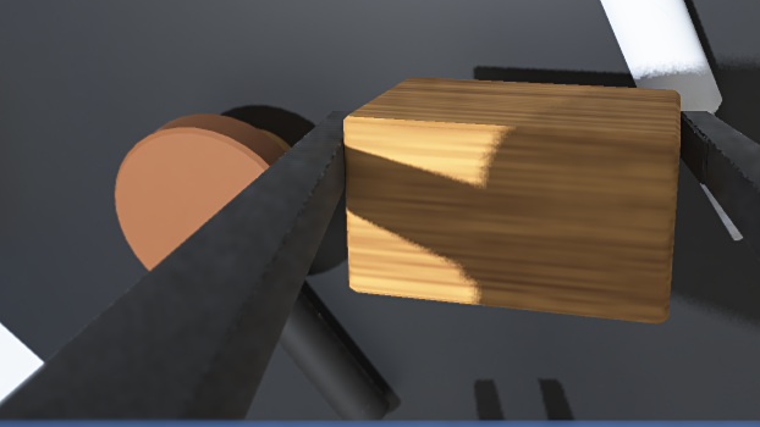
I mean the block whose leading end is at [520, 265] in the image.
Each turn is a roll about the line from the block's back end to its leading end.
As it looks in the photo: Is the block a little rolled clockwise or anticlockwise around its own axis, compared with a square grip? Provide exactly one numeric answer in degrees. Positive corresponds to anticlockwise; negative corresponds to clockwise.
-13
